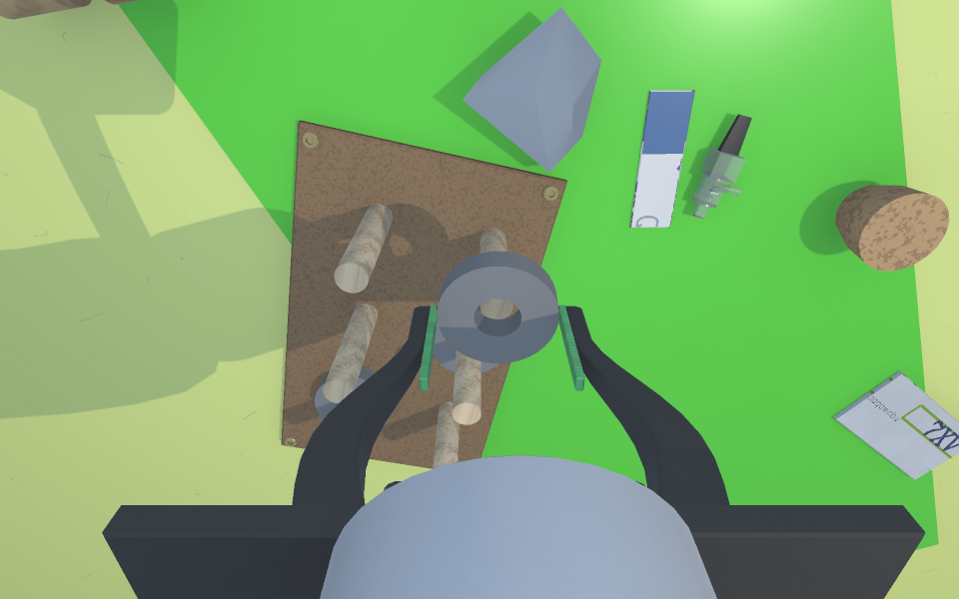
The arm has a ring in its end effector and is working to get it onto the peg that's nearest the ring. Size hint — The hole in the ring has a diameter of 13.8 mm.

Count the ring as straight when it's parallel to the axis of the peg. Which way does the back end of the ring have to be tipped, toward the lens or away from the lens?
Toward the lens
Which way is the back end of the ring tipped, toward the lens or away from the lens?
Away from the lens
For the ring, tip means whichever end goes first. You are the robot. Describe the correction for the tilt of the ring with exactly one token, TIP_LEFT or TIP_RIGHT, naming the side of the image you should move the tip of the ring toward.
TIP_LEFT
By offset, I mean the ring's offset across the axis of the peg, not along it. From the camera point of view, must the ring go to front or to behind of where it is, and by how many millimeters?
To behind, 9 mm
